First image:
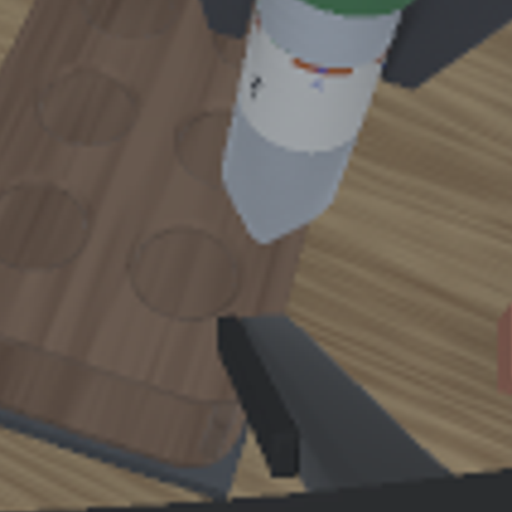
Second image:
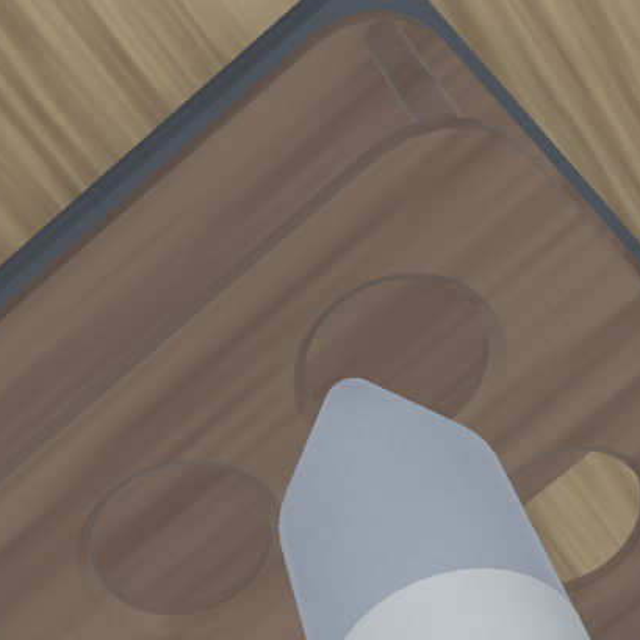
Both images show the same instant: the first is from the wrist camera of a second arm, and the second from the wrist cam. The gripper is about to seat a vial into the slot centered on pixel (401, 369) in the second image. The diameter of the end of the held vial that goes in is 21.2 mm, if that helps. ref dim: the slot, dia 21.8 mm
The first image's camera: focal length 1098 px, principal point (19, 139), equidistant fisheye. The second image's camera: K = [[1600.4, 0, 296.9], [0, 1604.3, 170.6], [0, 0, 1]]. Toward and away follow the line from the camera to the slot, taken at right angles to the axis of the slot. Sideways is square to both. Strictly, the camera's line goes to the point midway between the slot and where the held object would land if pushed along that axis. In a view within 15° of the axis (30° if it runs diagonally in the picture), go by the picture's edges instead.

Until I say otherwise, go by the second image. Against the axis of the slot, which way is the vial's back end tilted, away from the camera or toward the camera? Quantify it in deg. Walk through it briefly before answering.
Leading end at (351, 400)
30 mm back along its center line: (424, 592)
If it were straight, that would be at (424, 592)
The difference has a component of 0.0 px toward the camera
At about 9.24 px/mm, that's 0.0 / 9.24 = 0.0 mm
Its back end leans asin(0.0 / 30) = 0° that way
=> 0 degrees
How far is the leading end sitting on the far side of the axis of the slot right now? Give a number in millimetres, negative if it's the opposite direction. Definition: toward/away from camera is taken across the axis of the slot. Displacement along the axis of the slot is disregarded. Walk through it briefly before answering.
The second image: leading end at (351, 400), slot at (401, 369)
The first image: leading end at (262, 231), slot at (186, 267)
Let g be the gap along the axis, d the offset away from the second image's camera, and s the offset to the right in the second image
s ≈ -6.2 mm
In the second image it looks 0.7 mm out along the axis: 0.56 g + 0.83 d + 0.02 s = 0.7
In the first image it looks 13.0 mm across the axis (right is positive): -0.9 d - 0.43 s = 13.0
Solving: g = 18.5 mm, d = -11.5 mm
=> -11.5
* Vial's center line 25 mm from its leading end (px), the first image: (285, 155)
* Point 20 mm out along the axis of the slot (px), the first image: (197, 215)
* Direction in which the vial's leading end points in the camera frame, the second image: [-0.18, -0.41, 0.90]
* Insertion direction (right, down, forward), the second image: [-0.18, -0.41, 0.90]
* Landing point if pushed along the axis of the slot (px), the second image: (317, 311)
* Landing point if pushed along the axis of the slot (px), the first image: (248, 278)
